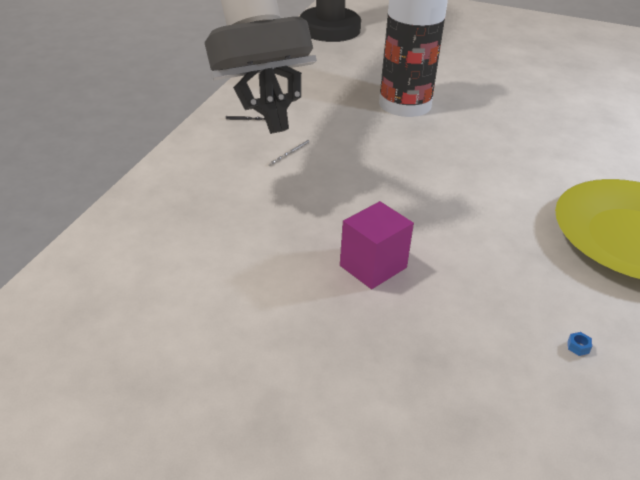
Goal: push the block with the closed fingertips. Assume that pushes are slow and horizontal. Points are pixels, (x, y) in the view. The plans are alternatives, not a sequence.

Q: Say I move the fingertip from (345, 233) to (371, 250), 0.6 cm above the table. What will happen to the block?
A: It slides, and turns clockwise by about 20° (seen from above).

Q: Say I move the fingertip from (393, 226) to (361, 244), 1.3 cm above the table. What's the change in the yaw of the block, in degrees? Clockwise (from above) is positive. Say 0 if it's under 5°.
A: -41
